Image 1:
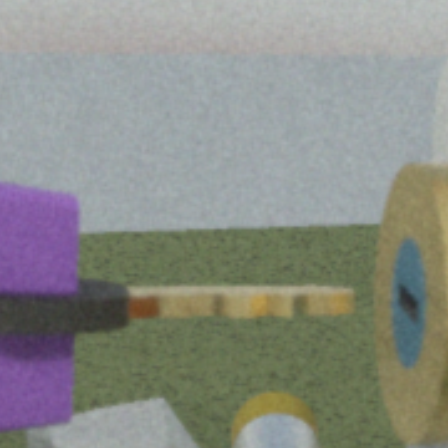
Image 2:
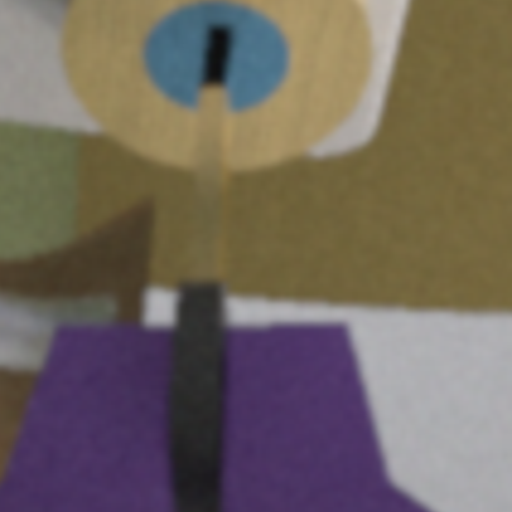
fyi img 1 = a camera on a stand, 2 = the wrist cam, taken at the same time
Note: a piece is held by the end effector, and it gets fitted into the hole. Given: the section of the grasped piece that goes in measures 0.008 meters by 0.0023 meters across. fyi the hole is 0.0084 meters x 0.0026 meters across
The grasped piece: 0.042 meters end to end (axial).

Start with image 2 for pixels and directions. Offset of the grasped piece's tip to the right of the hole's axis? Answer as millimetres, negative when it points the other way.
0

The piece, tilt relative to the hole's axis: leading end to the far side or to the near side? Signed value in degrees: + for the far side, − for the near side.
-4

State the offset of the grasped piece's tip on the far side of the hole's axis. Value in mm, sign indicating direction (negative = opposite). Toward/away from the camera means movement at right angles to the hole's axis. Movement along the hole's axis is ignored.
-1
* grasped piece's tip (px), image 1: (352, 300)
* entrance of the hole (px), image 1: (408, 302)
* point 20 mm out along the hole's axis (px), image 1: (221, 302)
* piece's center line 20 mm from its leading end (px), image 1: (165, 303)
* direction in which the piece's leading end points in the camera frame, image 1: [0.94, 0.02, 0.34]
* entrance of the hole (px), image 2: (216, 58)
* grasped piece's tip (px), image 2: (215, 94)
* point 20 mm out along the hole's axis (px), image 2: (210, 211)
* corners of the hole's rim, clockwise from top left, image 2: (207, 22), (236, 25), (225, 93), (198, 90)
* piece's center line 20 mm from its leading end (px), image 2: (209, 270)
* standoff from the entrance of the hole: 6 mm
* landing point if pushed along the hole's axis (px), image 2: (217, 53)
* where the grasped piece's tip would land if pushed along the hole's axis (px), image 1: (406, 300)

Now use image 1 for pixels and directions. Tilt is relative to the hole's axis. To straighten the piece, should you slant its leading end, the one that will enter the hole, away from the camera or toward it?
toward

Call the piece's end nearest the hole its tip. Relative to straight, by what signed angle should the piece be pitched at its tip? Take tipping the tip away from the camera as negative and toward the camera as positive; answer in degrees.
+4°
